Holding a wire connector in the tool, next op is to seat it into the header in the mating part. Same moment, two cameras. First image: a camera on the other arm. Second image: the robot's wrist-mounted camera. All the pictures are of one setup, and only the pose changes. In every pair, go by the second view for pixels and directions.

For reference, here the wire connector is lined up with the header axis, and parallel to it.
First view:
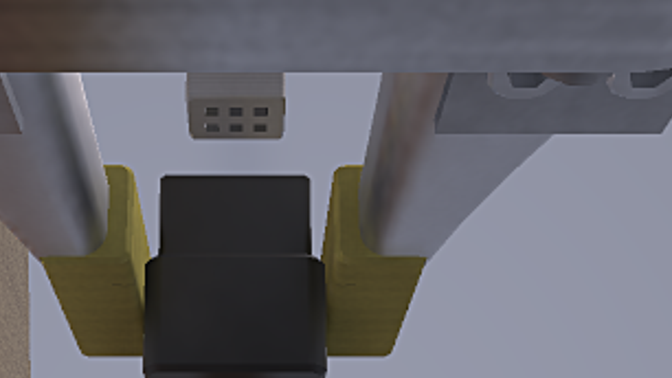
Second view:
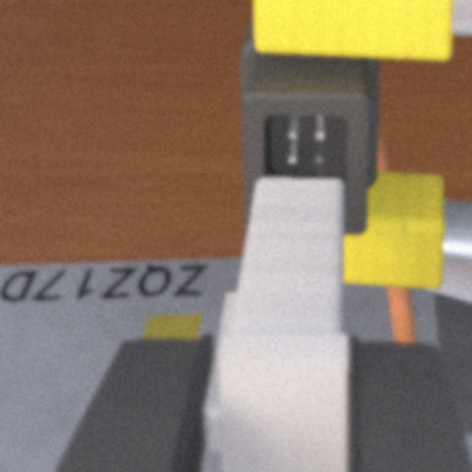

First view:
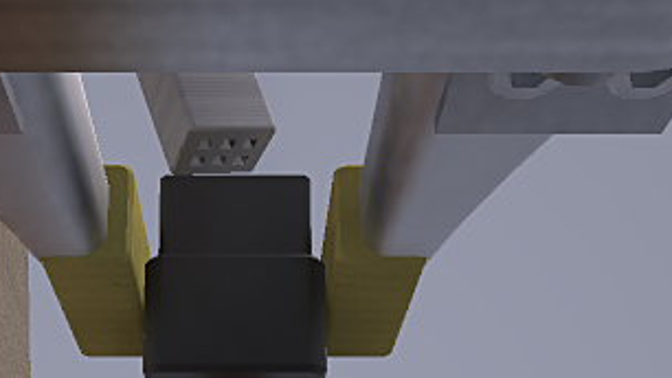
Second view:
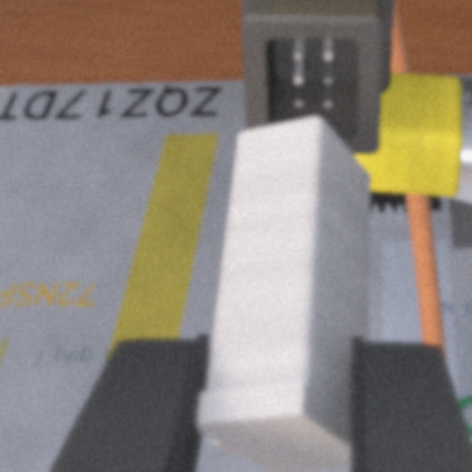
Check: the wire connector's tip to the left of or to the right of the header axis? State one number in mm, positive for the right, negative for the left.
-0.1
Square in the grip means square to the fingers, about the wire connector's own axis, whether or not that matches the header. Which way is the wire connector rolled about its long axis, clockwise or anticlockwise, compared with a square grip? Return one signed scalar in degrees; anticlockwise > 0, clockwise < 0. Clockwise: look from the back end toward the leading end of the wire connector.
+24
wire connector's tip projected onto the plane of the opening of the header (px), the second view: (310, 102)

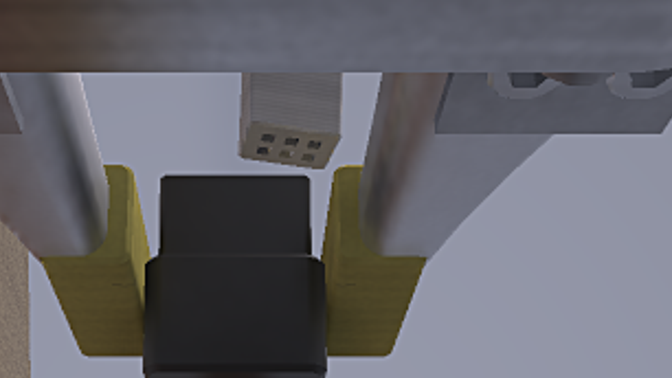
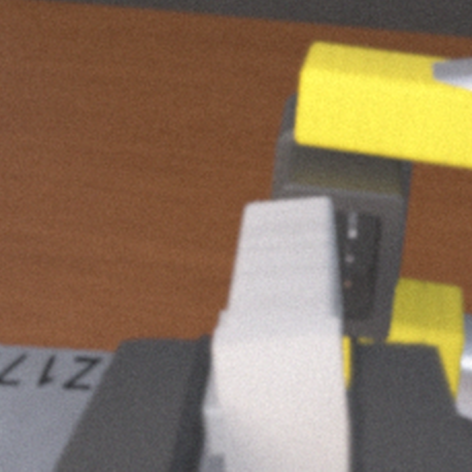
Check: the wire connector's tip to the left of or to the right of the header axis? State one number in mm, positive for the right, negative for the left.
-4.4
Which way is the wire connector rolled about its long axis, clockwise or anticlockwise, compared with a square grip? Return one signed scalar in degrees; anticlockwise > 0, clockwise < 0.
+5
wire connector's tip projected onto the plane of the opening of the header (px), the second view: (300, 203)
